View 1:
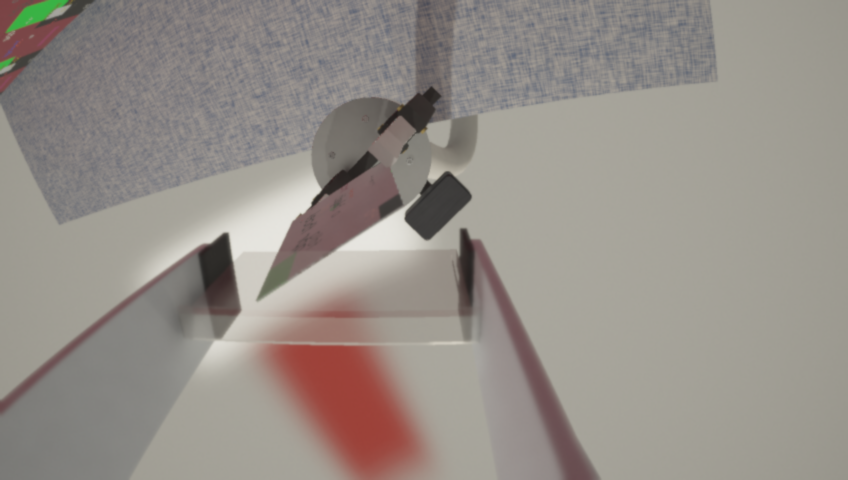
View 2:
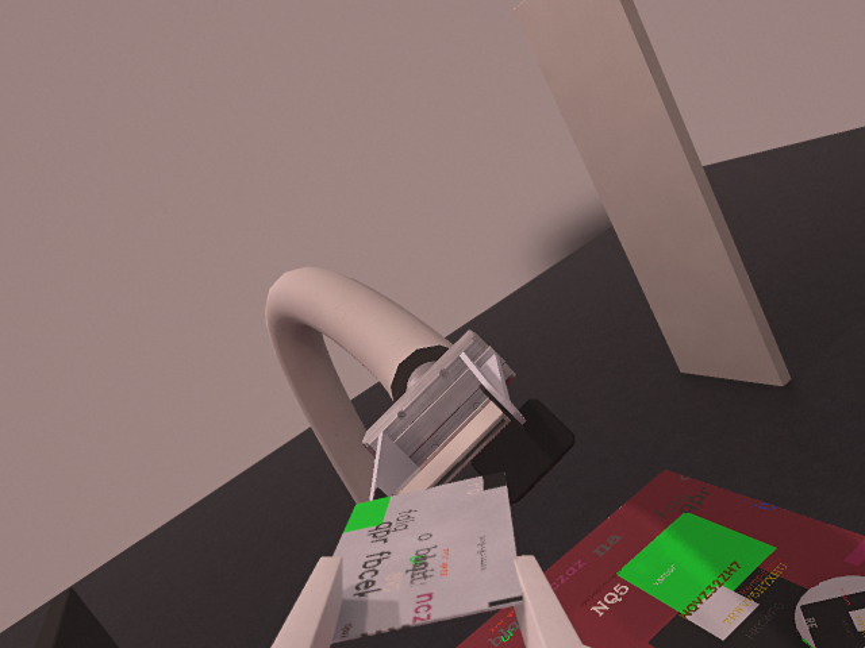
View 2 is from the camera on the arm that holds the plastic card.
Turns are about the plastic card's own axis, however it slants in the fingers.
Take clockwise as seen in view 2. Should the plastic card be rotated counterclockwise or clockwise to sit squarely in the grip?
clockwise
